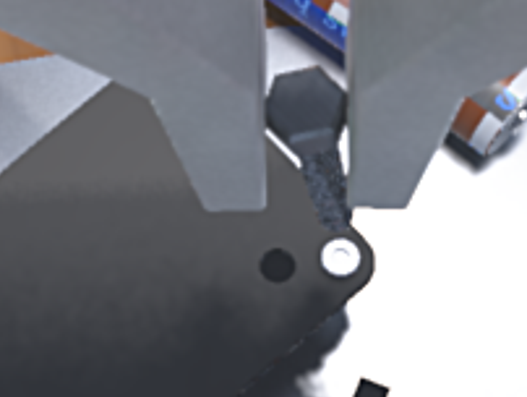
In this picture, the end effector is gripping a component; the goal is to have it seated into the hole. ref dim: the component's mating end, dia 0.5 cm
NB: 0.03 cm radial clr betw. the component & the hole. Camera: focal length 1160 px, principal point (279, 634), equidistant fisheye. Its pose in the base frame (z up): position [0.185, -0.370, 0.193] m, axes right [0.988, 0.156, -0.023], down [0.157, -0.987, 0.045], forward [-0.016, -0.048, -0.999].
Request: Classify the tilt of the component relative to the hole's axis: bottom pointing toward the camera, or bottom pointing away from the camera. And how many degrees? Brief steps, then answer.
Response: Bottom at (336, 214)
30 mm back along its center line: (311, 129)
If it were straight, that would be at (343, 128)
The difference has a component of 0.7 px toward the camera
At about 8.58 px/mm, that's 0.7 / 8.58 = 0.1 mm
Its top leans asin(0.1 / 30) = 0° that way
So: 0°
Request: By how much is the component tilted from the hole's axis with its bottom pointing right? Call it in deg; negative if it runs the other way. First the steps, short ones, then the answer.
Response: Bottom at (336, 214)
30 mm back along its center line: (311, 129)
If it were straight, that would be at (343, 128)
The difference has a component of 31.7 px left
At about 9.56 px/mm, that's 31.7 / 9.56 = 3.3 mm
Its top leans asin(3.3 / 30) = 6° that way, so its bottom points right
So: 6
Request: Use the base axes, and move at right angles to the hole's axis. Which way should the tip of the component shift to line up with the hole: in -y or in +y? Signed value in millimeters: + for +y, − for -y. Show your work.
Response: Move right ≈ -8.2 mm, along [0.99, 0.16, 0.00]
Move away from the camera ≈ -0.1 mm, along [-0.16, 0.99, 0.00]
y: -8.2 × 0.16 + -0.1 × 0.99 = -1.4 mm
So: -1.4
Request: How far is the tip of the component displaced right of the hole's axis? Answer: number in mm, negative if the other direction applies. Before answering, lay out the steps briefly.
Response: Bottom at (336, 214), hole at (277, 265)
Gap along the axis ≈ 24.6 mm
Pushed straight in, it lands at (332, 265)
Its miss has a component of 54.9 px right
Scale that way ≈ 6.67 px/mm
Offset = 54.9 / 6.67 = 8.2 mm
So: 8.2
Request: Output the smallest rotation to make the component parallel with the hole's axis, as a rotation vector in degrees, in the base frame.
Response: [-1, 6, 0]
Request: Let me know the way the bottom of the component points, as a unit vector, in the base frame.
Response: [0.11, 0.02, -0.99]
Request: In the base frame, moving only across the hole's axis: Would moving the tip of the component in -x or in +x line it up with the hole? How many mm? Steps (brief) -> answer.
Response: Move right ≈ -8.2 mm, along [0.99, 0.16, 0.00]
Move away from the camera ≈ -0.1 mm, along [-0.16, 0.99, 0.00]
x: -8.2 × 0.99 + -0.1 × -0.16 = -8.1 mm
So: 8.1 mm -x
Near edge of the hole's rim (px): (277, 283)
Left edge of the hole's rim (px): (259, 265)
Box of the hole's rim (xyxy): [259, 248, 295, 283]
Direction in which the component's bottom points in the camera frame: [0.13, -0.05, 0.99]
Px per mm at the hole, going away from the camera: 6.3
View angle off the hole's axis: 16°
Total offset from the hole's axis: 8.2 mm
